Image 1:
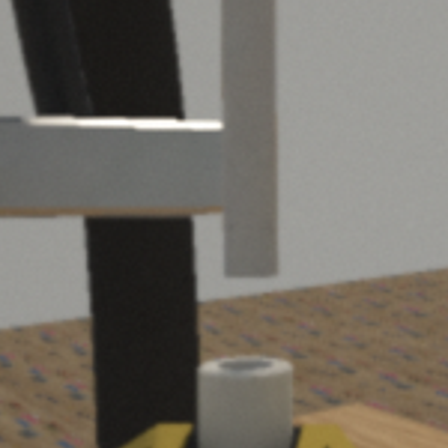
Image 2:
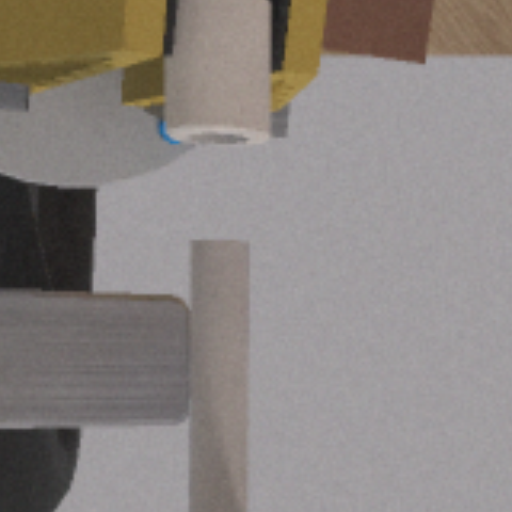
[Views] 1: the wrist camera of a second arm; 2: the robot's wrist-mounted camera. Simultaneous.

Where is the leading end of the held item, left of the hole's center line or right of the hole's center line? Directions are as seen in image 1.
Right

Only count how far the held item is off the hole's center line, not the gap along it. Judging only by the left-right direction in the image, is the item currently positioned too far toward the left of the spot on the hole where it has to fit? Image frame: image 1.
No
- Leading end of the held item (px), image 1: (251,275)
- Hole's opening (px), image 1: (245,364)
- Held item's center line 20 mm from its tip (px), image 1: (249,105)
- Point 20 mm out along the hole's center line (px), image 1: (245,197)
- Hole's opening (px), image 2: (217,138)
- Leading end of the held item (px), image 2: (220,242)
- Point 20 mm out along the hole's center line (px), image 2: (217,326)
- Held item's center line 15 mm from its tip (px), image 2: (219,379)
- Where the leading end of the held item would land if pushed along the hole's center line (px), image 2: (221,141)
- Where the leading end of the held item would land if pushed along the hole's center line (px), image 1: (251,367)
